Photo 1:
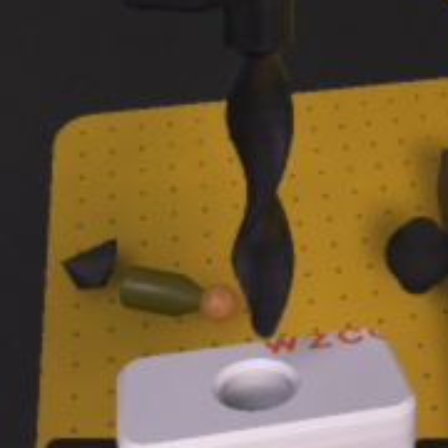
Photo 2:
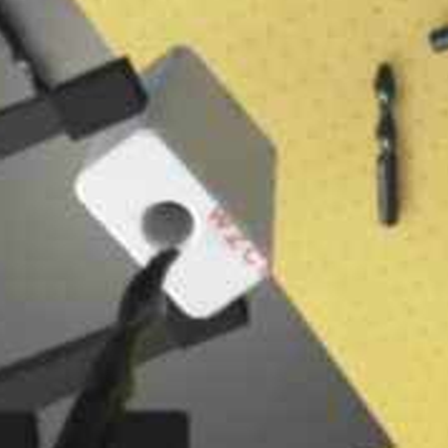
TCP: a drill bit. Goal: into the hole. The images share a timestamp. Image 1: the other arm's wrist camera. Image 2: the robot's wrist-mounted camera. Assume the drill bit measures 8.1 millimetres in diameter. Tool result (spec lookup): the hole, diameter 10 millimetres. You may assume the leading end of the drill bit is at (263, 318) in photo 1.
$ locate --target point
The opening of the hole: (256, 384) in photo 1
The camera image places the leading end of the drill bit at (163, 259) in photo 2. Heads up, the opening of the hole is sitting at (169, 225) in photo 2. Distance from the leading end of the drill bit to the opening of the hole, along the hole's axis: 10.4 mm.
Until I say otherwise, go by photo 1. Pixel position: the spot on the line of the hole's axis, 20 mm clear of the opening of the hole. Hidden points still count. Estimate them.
(252, 251)
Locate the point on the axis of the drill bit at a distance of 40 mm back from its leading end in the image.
(257, 36)
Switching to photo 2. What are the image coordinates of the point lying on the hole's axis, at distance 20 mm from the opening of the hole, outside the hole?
(155, 279)
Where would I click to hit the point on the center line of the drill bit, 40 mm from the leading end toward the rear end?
(99, 411)
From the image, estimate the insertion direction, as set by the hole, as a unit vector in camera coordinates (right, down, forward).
[0.05, -0.36, 0.93]
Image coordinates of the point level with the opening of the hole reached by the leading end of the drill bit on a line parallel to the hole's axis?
(170, 232)
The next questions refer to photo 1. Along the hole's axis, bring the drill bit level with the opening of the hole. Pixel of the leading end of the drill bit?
(266, 386)
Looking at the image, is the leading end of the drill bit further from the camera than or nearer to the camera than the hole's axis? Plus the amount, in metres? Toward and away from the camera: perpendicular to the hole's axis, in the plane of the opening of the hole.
Nearer, 0.0007 m
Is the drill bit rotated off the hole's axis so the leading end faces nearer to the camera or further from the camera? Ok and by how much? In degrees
Further, 8 degrees
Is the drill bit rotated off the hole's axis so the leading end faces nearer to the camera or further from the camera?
Further
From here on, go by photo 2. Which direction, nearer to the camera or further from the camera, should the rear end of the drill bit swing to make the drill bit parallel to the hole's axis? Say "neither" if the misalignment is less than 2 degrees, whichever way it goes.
Nearer
